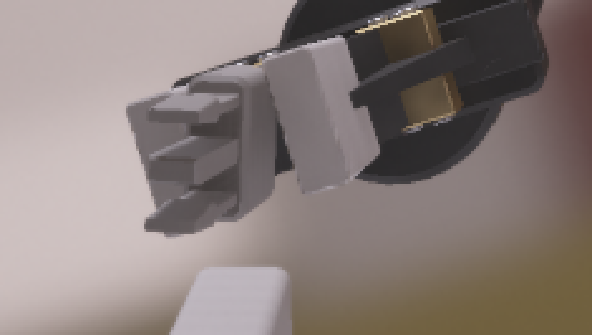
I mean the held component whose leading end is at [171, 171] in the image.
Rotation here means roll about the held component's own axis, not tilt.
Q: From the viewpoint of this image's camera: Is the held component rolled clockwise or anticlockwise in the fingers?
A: Clockwise

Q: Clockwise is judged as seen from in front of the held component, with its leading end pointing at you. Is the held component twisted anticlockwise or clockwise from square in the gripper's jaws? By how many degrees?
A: 20° clockwise

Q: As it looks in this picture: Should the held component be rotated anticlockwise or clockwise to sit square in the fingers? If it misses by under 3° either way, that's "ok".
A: Anticlockwise
